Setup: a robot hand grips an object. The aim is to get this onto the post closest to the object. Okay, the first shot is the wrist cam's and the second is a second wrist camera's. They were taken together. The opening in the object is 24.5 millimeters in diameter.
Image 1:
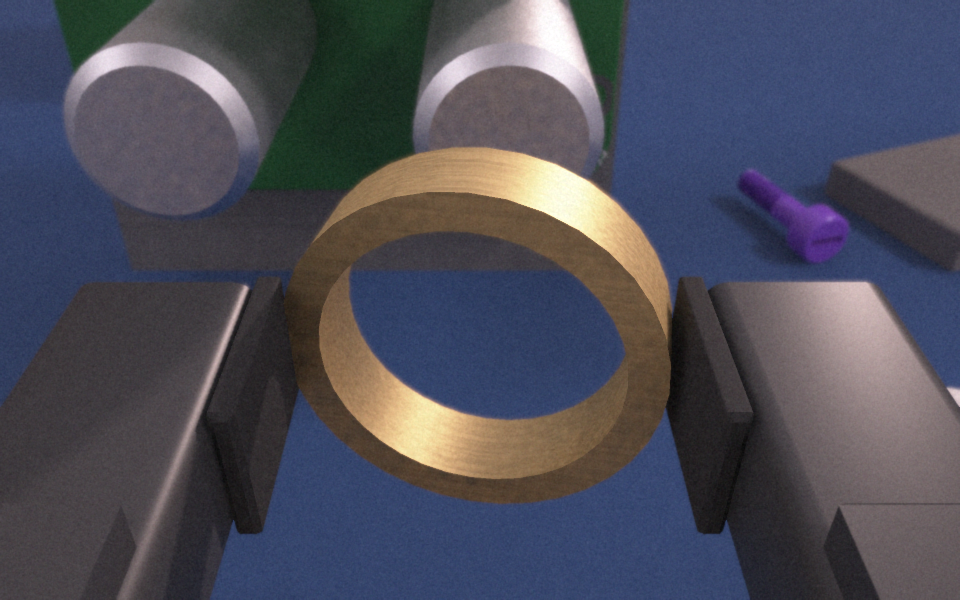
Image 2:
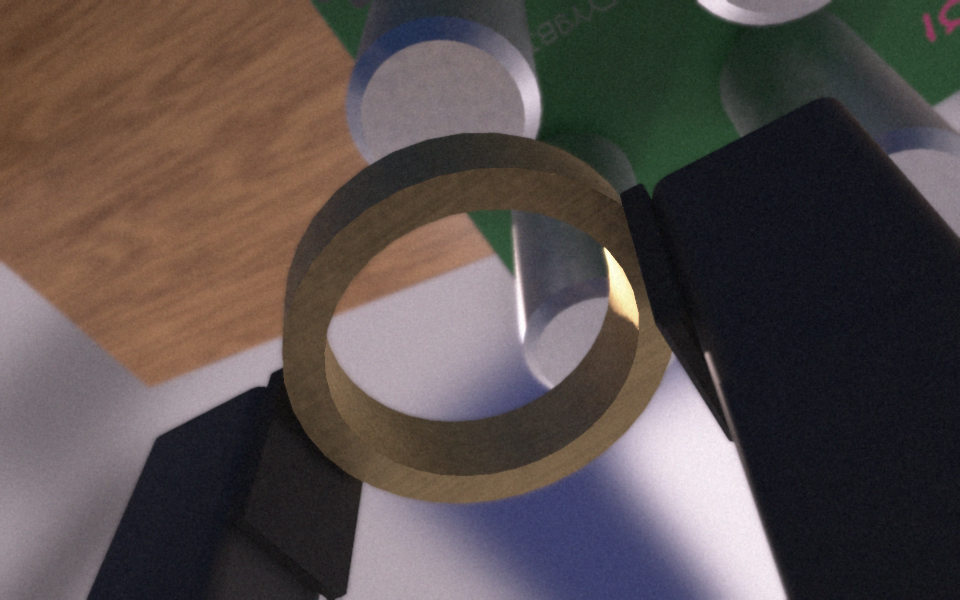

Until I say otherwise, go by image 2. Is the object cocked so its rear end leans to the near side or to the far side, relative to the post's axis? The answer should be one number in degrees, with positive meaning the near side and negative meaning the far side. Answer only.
7
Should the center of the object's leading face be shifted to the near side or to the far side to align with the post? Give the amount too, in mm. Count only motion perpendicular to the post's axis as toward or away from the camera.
far side, 0.6 mm
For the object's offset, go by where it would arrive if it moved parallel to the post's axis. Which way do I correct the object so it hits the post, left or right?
left
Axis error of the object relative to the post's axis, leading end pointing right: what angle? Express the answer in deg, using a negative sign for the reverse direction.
-9
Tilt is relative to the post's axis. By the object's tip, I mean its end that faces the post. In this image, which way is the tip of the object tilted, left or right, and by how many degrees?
Left, 9 degrees
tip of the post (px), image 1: [508, 144]
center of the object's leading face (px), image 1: [487, 312]
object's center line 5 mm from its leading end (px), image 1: [475, 348]
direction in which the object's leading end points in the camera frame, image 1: [0.20, -0.57, 0.80]
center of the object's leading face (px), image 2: [470, 305]
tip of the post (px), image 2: [443, 120]
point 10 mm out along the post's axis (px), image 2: [441, 160]
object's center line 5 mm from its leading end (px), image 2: [480, 337]
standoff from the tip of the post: 37.0 mm
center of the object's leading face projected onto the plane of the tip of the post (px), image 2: [469, 117]
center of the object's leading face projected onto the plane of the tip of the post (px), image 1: [485, 134]
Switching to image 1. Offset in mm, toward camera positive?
1.4 mm
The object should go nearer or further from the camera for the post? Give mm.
Further, 1.4 mm.
